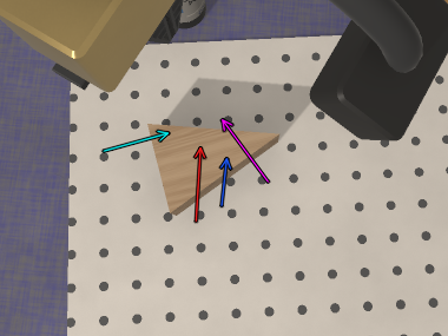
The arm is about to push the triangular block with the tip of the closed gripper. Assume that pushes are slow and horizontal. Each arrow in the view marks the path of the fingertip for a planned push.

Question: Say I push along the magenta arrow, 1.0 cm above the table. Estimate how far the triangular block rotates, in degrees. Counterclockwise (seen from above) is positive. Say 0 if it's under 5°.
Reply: 49
